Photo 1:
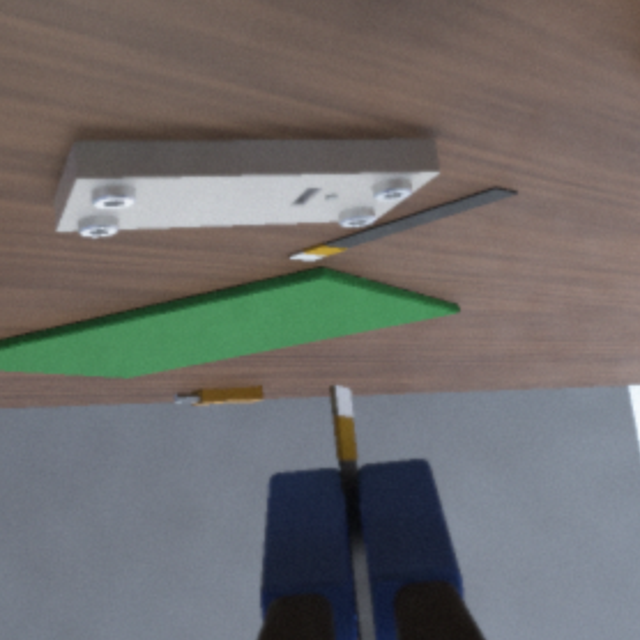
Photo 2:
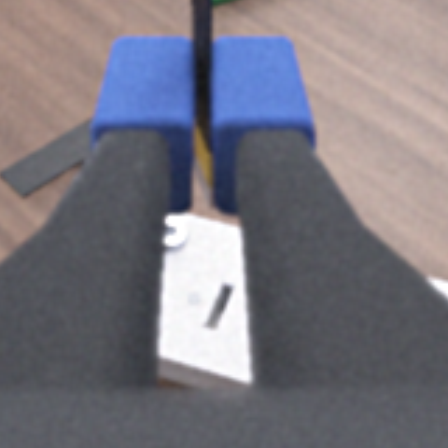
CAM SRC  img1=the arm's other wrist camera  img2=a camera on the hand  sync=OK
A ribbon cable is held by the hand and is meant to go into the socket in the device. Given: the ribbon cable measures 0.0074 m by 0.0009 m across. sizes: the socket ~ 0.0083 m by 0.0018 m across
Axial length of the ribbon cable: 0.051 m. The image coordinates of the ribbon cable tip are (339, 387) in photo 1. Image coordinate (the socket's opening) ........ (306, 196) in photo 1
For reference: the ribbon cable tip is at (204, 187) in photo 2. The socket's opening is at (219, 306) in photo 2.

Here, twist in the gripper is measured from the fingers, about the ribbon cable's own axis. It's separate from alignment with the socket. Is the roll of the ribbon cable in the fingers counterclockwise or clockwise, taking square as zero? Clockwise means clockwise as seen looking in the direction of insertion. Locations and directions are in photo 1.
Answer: Counterclockwise
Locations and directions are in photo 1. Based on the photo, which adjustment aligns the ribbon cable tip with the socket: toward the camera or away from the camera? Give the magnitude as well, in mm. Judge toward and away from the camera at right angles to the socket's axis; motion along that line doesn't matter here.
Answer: 3.4 mm away
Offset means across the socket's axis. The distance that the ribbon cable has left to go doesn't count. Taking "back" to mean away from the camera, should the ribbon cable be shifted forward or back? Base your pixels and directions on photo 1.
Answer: back
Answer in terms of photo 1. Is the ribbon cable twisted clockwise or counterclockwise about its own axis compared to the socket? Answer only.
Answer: Counterclockwise
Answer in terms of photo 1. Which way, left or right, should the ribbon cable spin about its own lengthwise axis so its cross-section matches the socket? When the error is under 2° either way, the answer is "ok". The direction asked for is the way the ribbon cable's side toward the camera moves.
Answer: Right
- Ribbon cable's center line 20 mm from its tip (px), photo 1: (356, 535)
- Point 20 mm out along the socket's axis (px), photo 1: (322, 328)
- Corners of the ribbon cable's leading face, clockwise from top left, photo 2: (193, 168), (200, 167), (215, 207), (209, 209)
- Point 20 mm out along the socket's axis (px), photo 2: (216, 214)
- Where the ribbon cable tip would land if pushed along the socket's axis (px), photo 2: (210, 325)
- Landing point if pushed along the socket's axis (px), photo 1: (314, 189)
